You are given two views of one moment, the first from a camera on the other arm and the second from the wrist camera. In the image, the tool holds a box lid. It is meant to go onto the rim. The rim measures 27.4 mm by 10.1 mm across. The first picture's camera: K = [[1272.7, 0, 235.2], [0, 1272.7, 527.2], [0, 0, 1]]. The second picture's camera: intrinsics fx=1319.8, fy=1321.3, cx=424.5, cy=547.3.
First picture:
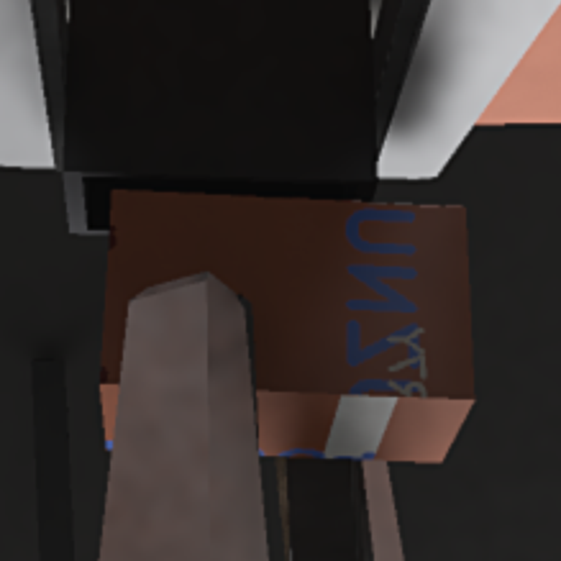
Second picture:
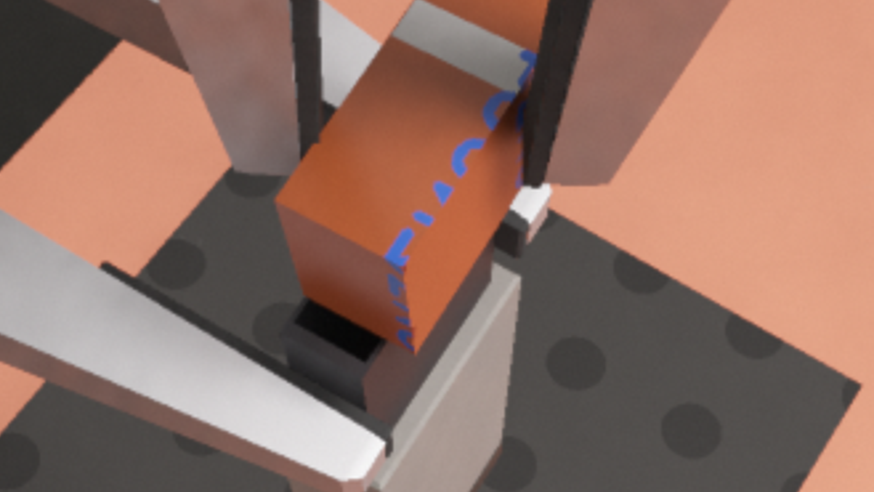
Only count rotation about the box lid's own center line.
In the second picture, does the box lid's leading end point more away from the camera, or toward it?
Away
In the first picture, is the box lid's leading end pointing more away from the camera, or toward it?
Away
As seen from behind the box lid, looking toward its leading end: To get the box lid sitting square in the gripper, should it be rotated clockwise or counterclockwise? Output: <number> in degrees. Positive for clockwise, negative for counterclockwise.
-31
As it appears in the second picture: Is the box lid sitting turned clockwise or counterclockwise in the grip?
Clockwise
